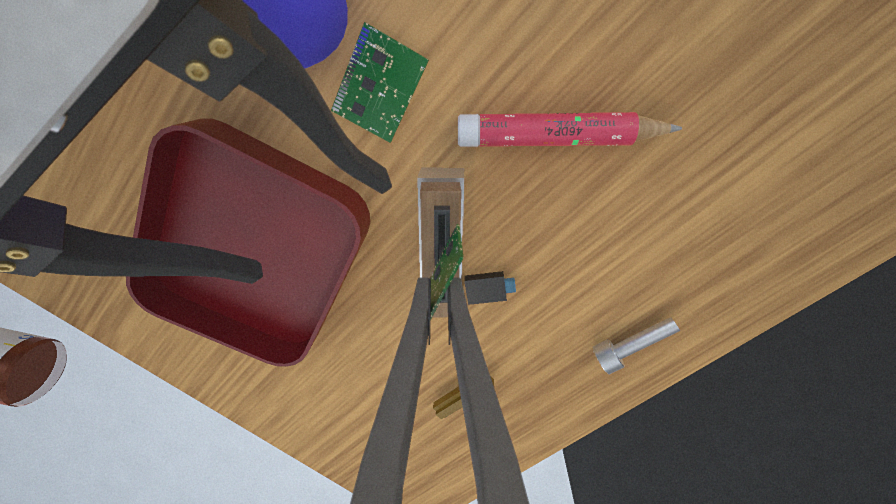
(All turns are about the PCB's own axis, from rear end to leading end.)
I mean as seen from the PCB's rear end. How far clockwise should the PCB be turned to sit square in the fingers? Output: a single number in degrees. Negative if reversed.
-24.2

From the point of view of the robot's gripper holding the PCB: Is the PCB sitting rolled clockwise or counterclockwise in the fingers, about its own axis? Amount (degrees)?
clockwise, 24.2°

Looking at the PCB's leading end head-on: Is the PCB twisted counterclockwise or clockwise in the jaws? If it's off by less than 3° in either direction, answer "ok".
counterclockwise
